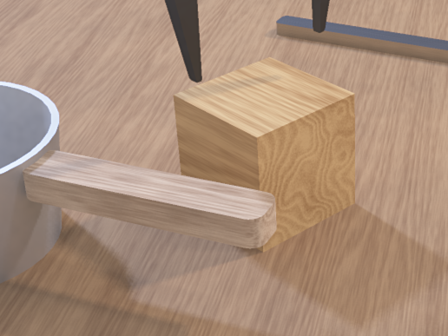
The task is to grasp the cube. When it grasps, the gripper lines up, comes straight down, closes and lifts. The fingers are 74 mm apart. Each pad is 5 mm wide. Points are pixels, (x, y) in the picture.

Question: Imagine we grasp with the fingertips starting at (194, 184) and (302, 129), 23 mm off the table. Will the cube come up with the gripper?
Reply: Yes.
